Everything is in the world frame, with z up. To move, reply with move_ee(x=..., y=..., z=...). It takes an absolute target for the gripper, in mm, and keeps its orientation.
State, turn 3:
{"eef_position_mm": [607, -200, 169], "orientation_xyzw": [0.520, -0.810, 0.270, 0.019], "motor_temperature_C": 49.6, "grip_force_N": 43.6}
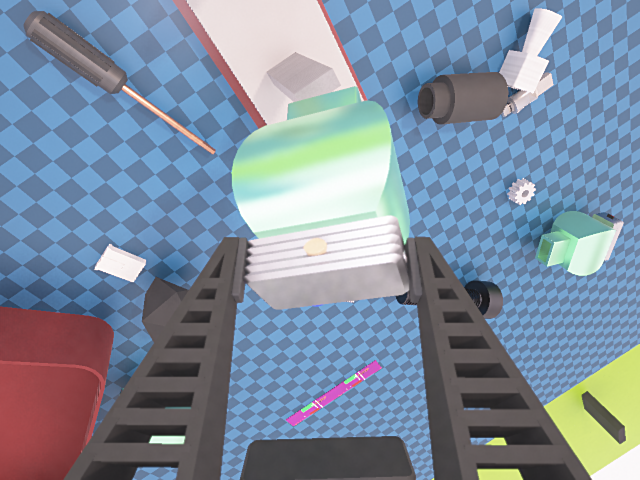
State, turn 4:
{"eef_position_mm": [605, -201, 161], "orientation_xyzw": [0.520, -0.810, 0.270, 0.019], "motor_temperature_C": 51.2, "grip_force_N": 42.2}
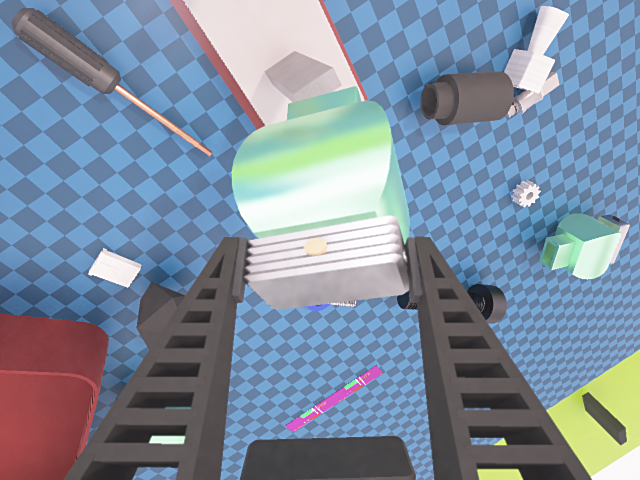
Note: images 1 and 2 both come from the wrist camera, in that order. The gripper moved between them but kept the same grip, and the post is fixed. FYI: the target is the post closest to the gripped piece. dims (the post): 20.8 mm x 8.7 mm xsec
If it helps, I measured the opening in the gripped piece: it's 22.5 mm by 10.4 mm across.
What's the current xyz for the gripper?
[605, -201, 161]
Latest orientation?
[0.520, -0.810, 0.270, 0.019]
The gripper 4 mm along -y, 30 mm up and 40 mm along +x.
move_ee(x=645, y=-205, z=191)
